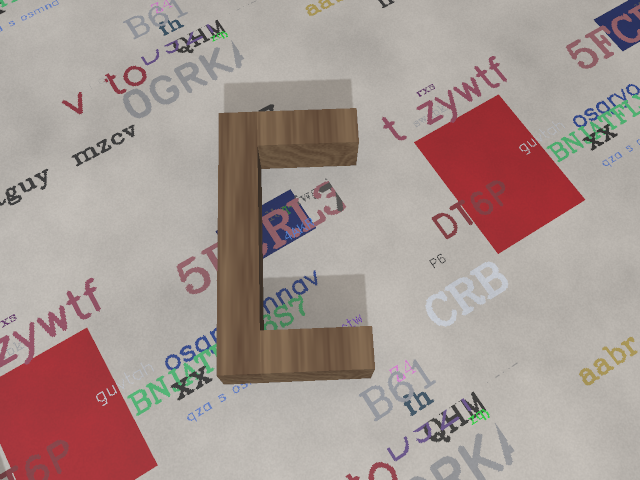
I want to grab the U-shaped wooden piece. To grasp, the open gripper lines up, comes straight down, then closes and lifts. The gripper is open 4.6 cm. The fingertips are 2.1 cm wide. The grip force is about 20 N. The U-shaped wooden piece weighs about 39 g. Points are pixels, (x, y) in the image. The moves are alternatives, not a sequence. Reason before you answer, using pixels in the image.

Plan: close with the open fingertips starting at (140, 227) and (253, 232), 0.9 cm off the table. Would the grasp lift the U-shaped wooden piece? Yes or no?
Way in: a finger hits the U-shaped wooden piece at (253, 197).
Answer: No

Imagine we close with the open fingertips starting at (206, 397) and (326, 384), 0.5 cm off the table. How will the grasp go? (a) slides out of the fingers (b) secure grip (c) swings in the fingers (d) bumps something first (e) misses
Way in: a finger hits the U-shaped wooden piece at (327, 370).
Answer: d
